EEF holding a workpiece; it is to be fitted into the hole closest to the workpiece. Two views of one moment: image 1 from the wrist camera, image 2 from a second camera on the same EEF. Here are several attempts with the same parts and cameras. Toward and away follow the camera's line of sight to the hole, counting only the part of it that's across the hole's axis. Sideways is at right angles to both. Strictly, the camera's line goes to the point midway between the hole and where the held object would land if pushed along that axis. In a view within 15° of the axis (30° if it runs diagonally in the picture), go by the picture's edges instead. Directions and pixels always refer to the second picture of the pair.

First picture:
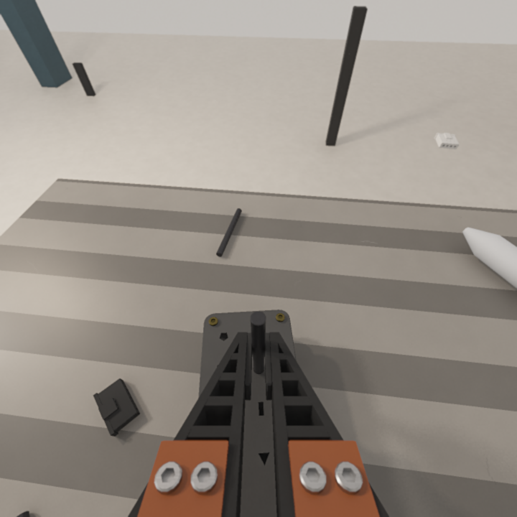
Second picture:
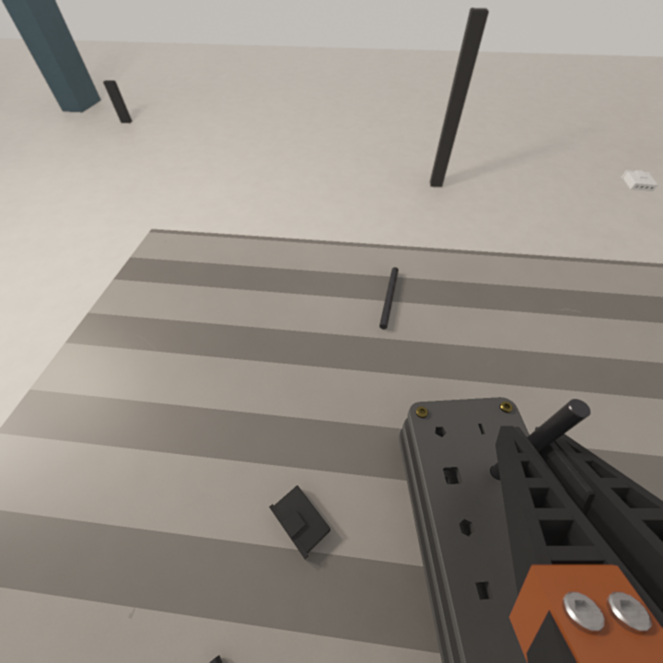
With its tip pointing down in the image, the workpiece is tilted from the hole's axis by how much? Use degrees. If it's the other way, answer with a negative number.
0
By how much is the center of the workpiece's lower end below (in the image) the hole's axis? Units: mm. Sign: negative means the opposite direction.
+0.1

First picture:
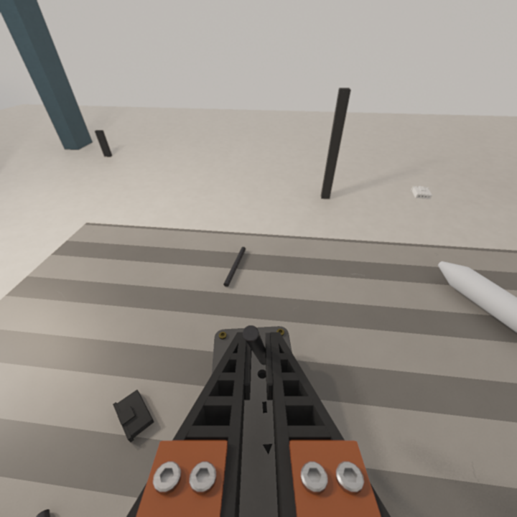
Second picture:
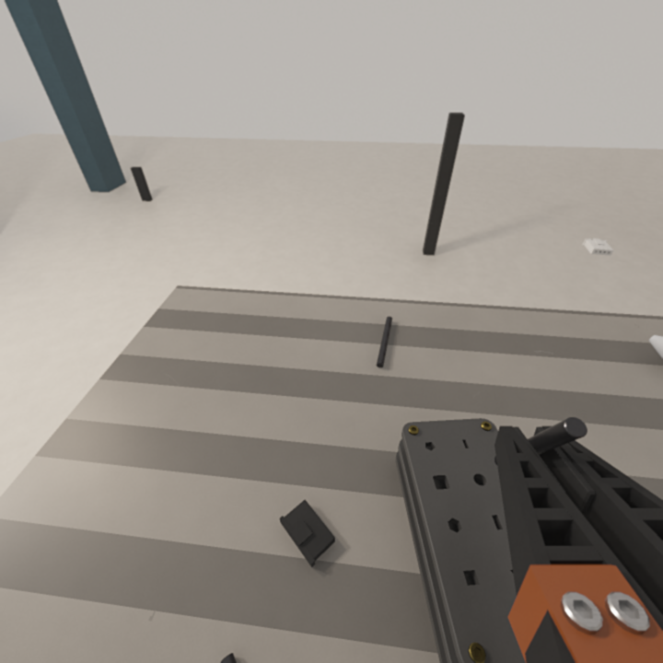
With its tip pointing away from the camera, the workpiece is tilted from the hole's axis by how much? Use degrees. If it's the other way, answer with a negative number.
+19
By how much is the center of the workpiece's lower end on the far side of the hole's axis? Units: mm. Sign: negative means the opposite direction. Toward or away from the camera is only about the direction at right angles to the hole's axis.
-1.9
